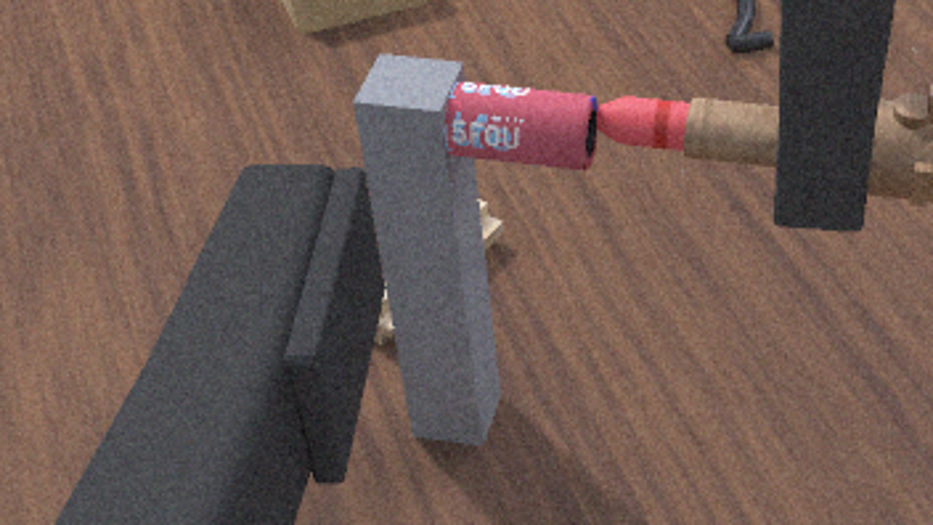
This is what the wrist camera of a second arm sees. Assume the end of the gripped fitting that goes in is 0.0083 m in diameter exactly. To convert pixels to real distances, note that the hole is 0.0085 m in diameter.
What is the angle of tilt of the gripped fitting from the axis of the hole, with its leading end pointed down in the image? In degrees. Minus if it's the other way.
0
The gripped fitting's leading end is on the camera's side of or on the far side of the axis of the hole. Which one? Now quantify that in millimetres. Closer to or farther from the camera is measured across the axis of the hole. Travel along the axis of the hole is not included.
Hard to tell from this view: probably between 2.0 mm to the camera's side and 8.0 mm to the far side. I'd look again from closer, or from another side.
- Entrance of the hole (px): [591, 133]
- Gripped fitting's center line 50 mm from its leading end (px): [889, 149]
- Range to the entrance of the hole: 24.6 cm
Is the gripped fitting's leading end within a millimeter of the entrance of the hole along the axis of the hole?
Yes
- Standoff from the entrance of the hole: 0.2 mm
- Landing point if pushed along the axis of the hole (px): [597, 117]
